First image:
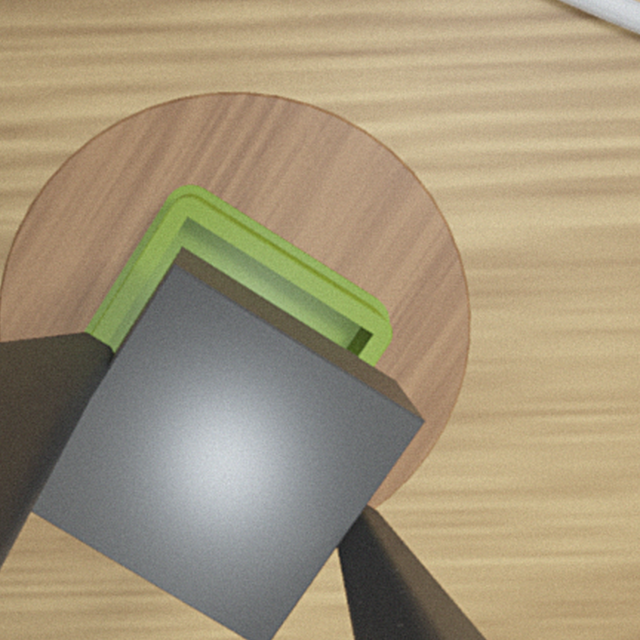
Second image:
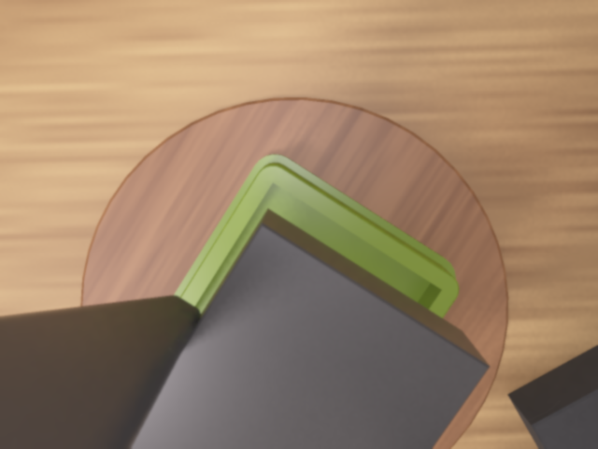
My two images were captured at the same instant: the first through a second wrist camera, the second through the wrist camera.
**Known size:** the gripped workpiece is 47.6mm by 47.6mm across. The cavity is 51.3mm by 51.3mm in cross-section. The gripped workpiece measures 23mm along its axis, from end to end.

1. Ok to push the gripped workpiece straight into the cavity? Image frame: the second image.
Yes. It's lined up and straight, so slide it straight in.
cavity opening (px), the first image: (222, 366)
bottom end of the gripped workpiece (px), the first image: (221, 416)
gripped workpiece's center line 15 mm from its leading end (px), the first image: (221, 446)
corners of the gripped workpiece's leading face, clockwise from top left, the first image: (182, 245), (395, 379), (258, 577), (51, 452)
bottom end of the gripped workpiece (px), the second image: (303, 363)
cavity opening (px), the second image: (303, 319)
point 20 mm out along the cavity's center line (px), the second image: (304, 343)
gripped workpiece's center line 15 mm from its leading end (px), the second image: (303, 390)
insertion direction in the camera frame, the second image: [0.01, -0.14, 0.99]
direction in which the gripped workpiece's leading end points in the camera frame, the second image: [0.01, -0.14, 0.99]
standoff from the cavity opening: 34 mm
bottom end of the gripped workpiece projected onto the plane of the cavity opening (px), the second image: (303, 319)
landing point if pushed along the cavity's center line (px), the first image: (222, 366)

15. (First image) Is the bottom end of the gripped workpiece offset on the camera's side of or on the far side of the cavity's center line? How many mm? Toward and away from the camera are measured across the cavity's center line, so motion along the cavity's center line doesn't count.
0 mm
